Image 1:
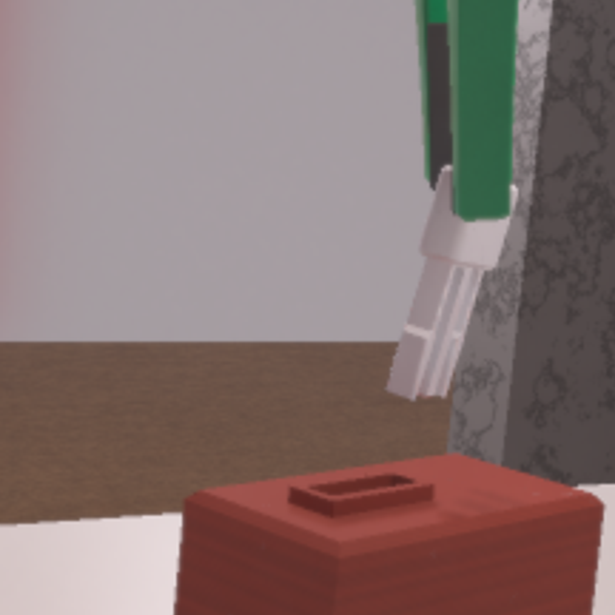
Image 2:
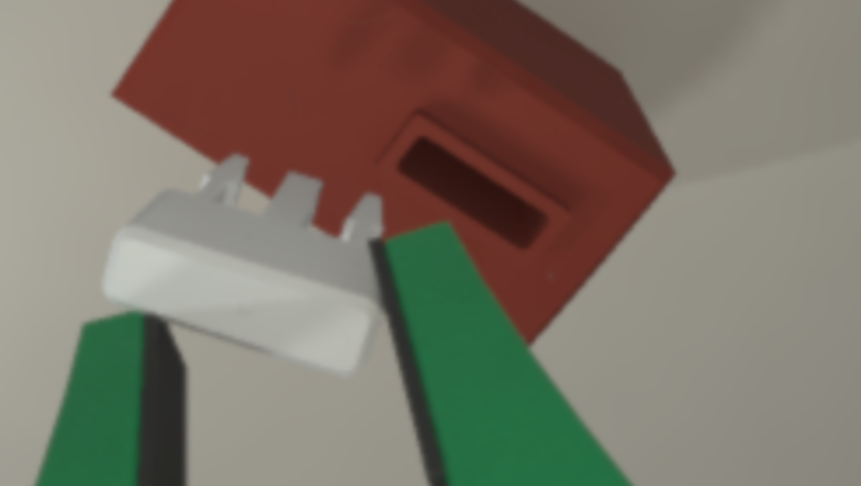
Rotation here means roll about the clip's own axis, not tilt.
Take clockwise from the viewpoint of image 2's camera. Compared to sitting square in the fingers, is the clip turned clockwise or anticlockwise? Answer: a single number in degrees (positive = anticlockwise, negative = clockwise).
-32
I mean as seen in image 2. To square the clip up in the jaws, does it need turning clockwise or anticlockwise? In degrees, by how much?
32° anticlockwise
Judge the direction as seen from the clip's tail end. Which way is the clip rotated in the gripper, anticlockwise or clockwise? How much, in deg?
32° clockwise
